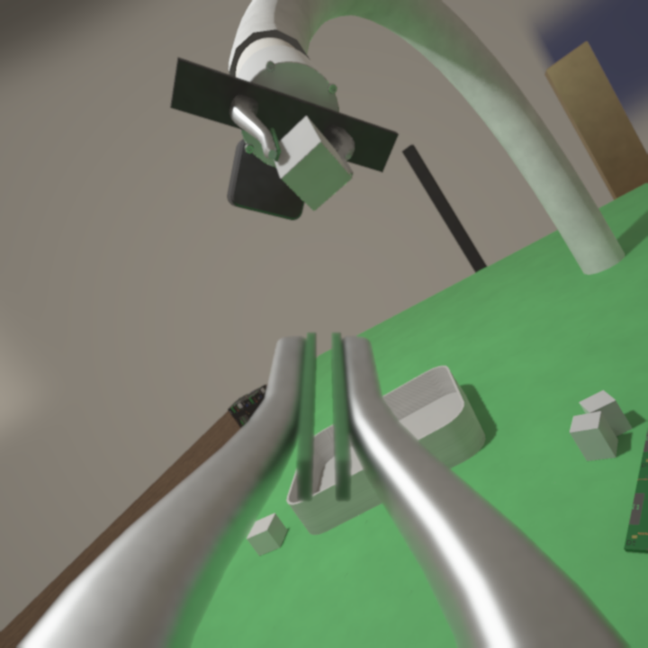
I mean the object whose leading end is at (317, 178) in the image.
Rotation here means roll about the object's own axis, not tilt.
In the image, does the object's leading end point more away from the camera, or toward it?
toward
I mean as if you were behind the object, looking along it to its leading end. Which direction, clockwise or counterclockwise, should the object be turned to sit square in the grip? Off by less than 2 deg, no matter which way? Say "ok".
clockwise
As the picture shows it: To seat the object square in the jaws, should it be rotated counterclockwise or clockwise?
counterclockwise
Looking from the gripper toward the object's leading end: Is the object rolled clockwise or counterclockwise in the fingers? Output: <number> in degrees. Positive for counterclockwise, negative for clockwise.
30
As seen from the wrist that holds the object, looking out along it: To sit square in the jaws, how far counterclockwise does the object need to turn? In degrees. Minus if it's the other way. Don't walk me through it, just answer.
-30
